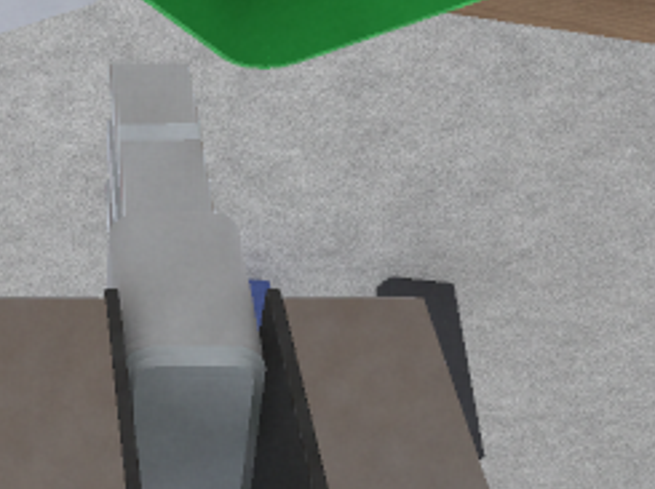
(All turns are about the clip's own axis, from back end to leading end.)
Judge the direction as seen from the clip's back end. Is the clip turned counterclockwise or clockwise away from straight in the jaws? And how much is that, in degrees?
2 deg counterclockwise
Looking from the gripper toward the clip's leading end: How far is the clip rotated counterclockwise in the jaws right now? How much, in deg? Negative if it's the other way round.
2
